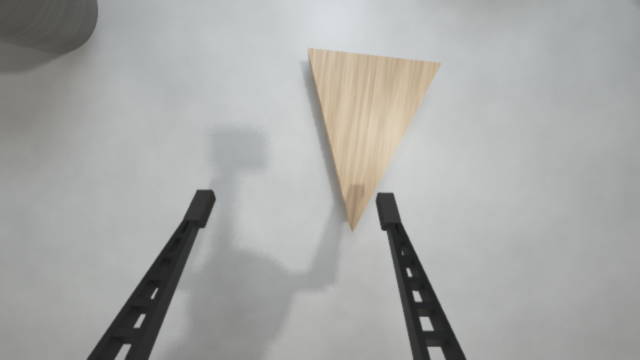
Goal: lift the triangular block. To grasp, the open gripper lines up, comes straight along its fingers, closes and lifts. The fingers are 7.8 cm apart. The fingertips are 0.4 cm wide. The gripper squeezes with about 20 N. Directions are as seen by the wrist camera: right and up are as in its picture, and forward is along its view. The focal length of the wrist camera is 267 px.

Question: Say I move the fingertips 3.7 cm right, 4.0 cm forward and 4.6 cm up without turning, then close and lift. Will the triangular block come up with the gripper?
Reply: Yes.
